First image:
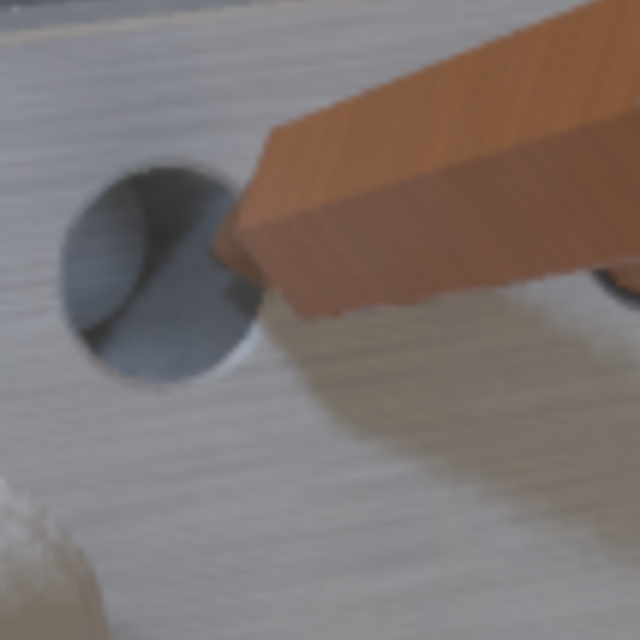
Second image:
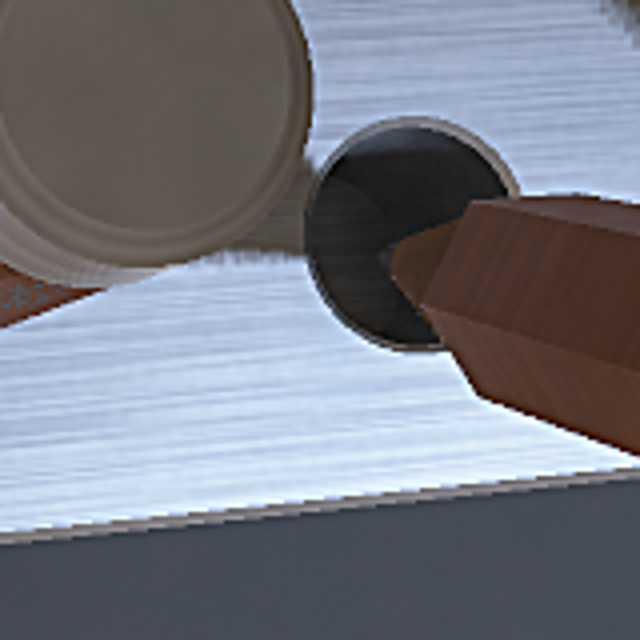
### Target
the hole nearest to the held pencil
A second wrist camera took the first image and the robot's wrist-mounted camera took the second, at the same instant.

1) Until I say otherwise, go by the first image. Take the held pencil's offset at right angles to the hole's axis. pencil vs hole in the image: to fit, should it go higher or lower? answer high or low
low
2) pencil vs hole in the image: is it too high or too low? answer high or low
high
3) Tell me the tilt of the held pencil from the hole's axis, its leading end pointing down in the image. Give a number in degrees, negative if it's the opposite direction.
+9.2
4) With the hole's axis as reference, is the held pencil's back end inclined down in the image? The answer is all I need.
No
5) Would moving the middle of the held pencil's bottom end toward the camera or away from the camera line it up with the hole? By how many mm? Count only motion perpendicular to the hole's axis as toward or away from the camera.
Toward, 2 mm
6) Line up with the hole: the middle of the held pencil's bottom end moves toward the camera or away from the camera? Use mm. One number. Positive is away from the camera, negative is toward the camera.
-2
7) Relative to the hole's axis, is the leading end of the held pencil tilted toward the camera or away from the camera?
Away
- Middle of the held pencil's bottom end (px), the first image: (216, 252)
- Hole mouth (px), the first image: (169, 275)
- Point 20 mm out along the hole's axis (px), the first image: (305, 319)
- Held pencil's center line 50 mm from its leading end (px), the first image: (610, 138)
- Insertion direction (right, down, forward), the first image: [-0.28, 0.02, 0.96]
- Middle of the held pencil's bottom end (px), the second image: (388, 256)
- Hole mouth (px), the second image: (418, 235)
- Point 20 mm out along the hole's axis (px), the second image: (550, 193)
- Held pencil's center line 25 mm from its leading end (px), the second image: (575, 308)
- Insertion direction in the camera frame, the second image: [-0.28, 0.02, 0.96]
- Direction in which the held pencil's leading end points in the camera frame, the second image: [-0.32, -0.16, 0.93]
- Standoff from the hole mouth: 2 mm
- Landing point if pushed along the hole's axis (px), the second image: (379, 259)
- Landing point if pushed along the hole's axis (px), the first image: (206, 249)
